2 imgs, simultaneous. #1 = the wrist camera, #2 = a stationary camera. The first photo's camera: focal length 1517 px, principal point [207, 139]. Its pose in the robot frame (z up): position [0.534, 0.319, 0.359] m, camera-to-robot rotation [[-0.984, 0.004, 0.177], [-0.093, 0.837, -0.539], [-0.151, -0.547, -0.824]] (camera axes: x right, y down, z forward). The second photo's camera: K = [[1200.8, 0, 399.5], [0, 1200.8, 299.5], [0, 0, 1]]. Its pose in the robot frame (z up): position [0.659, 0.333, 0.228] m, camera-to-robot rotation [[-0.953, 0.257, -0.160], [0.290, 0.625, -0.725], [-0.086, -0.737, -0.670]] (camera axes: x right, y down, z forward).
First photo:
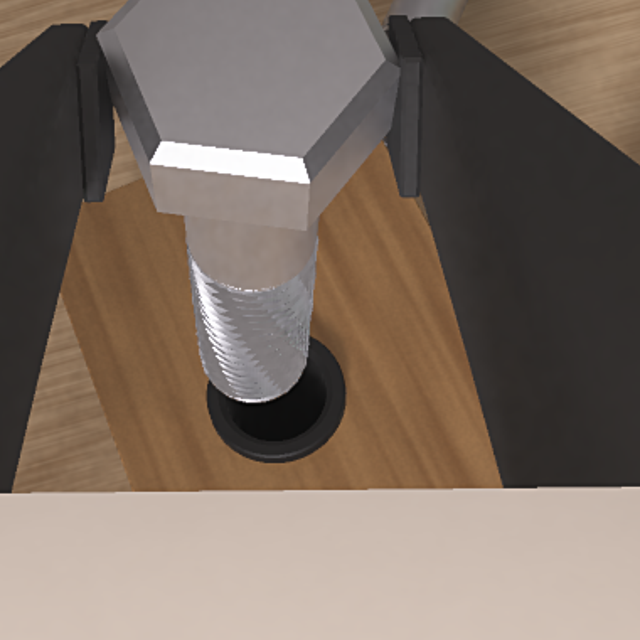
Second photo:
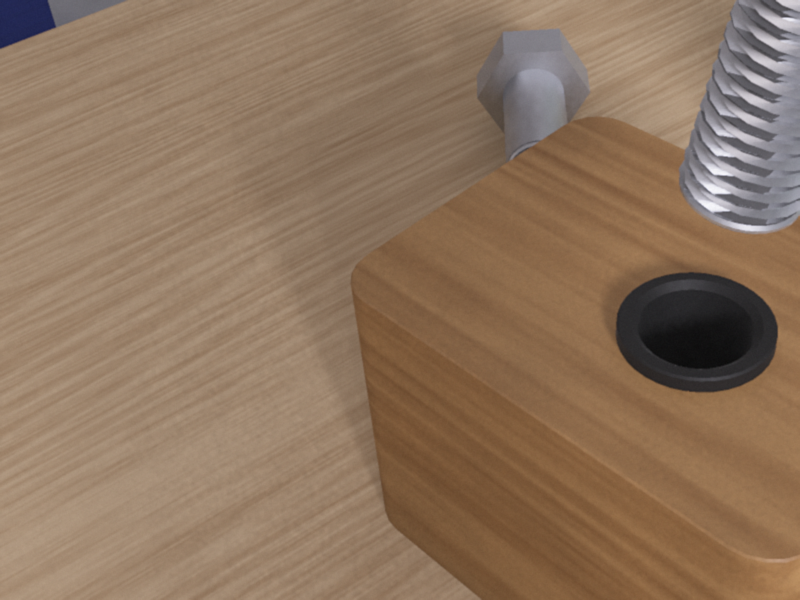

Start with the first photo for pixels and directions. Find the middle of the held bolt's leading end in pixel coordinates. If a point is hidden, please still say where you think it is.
[253, 351]
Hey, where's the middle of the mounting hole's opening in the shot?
[275, 390]
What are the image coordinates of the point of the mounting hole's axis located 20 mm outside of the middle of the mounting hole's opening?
[263, 348]
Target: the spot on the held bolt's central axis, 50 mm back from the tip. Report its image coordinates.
[252, 248]
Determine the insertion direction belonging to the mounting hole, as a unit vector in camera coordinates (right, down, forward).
[0.15, 0.55, 0.82]
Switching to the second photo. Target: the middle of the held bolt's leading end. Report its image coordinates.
[739, 193]
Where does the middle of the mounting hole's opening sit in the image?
[696, 322]
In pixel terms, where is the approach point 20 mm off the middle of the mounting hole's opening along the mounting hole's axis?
[705, 236]
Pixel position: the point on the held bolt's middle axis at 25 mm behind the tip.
[788, 61]
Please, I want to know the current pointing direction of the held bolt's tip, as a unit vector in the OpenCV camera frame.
[-0.07, 0.68, 0.73]
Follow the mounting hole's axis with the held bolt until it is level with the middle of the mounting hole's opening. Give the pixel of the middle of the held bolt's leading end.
[719, 349]
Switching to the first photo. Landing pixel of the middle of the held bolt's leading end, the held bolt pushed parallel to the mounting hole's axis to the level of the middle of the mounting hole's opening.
[275, 425]
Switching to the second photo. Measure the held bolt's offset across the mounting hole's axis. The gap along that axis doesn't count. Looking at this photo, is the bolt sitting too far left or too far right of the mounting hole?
It's sitting too far right.
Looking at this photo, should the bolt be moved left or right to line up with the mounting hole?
It should be moved left.
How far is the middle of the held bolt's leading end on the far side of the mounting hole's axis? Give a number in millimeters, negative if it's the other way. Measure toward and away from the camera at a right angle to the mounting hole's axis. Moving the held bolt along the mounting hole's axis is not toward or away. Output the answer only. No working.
-6.1
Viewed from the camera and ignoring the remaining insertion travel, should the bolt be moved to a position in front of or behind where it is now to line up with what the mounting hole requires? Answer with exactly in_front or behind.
behind
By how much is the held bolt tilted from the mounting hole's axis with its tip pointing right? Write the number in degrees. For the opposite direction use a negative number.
-10
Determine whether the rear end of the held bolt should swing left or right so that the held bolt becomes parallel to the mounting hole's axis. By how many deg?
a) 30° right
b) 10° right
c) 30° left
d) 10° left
d
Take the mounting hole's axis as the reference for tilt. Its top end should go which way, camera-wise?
Away from the camera.
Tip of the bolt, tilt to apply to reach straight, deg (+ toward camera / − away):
2°
